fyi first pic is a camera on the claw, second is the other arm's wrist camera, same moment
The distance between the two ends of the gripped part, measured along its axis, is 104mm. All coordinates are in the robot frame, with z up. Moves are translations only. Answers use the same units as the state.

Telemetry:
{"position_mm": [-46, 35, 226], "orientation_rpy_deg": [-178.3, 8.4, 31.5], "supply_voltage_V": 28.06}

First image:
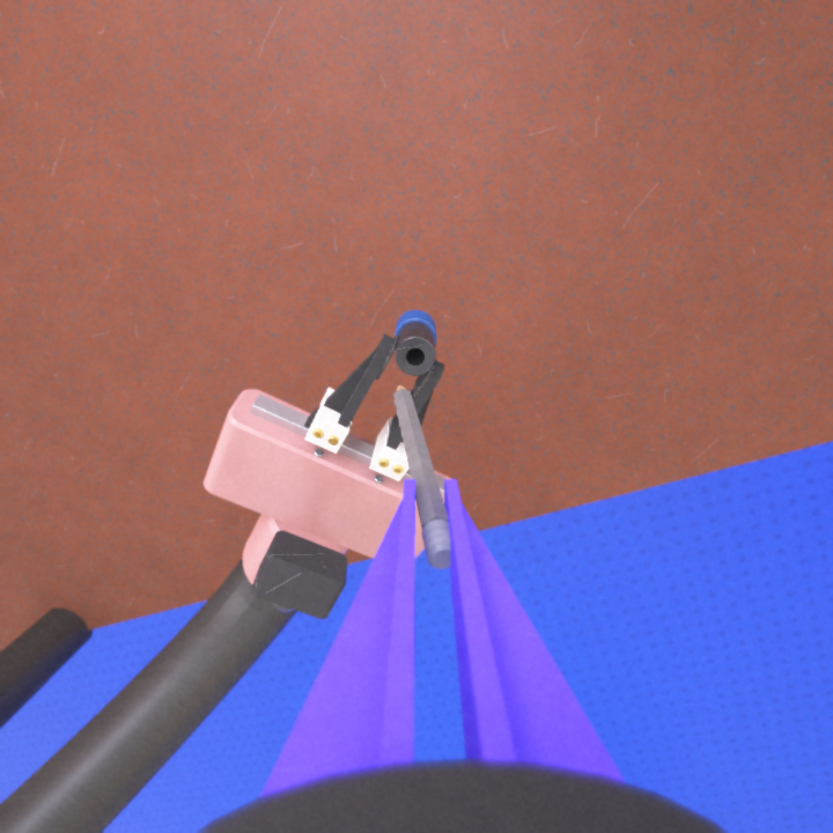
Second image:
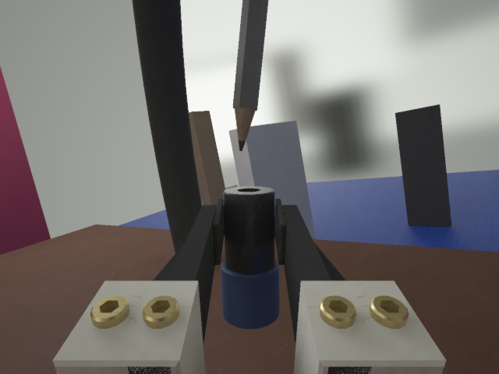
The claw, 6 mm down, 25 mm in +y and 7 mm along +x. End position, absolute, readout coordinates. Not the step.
[-39, 60, 220]
